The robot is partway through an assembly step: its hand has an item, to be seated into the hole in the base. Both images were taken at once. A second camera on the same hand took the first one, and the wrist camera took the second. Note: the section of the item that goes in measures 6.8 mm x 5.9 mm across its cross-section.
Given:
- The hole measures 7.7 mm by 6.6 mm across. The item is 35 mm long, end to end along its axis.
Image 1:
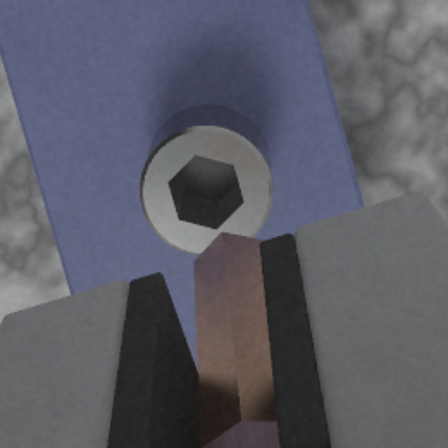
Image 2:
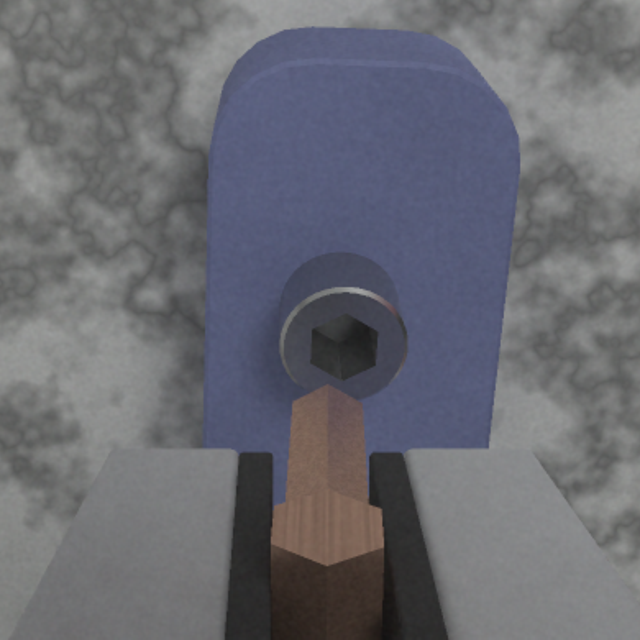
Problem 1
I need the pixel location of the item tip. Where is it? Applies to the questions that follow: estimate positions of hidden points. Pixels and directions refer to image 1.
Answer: [234, 267]

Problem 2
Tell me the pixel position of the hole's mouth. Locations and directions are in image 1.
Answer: [206, 192]

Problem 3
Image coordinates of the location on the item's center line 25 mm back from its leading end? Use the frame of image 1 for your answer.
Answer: [255, 440]

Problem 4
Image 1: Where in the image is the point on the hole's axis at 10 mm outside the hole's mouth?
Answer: [202, 227]

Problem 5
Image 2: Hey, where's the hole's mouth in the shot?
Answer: [344, 347]

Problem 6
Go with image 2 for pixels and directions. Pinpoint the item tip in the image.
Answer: [327, 418]

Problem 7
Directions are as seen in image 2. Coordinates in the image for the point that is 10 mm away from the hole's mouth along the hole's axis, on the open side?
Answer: [350, 399]

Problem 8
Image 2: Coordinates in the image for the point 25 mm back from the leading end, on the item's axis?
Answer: [325, 616]

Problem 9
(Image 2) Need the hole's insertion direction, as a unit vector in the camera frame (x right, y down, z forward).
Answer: [0.00, -0.30, 0.95]

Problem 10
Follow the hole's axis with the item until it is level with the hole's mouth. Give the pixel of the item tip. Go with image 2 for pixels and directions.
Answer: [320, 330]

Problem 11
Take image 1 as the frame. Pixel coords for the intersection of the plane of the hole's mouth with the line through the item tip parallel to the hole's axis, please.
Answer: [235, 204]

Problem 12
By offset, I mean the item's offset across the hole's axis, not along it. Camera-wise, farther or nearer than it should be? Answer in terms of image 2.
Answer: Nearer

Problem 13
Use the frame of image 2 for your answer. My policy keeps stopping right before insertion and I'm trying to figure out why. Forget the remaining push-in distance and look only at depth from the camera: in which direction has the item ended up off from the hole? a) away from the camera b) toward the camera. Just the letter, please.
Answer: b

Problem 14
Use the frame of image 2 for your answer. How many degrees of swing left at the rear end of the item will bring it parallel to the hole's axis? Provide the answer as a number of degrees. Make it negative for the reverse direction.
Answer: -2.3

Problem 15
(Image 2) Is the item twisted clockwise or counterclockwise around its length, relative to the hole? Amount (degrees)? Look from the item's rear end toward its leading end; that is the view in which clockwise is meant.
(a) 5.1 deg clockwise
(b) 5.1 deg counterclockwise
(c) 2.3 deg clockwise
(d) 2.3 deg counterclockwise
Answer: d

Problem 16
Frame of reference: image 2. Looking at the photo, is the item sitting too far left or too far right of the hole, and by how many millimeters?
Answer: Too far left, 2 mm

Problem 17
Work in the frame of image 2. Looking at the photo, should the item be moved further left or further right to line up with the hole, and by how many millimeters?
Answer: Further right, 2 mm

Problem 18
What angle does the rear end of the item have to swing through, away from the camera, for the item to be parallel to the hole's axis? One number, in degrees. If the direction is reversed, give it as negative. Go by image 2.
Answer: +3.2

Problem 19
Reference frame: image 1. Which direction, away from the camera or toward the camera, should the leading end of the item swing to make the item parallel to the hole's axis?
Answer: Away

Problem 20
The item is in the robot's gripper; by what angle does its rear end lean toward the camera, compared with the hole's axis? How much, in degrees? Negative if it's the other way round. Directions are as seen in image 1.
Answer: -1.8

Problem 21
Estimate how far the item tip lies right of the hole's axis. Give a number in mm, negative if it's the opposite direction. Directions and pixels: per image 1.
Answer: +3

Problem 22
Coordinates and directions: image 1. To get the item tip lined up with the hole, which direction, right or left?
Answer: Left
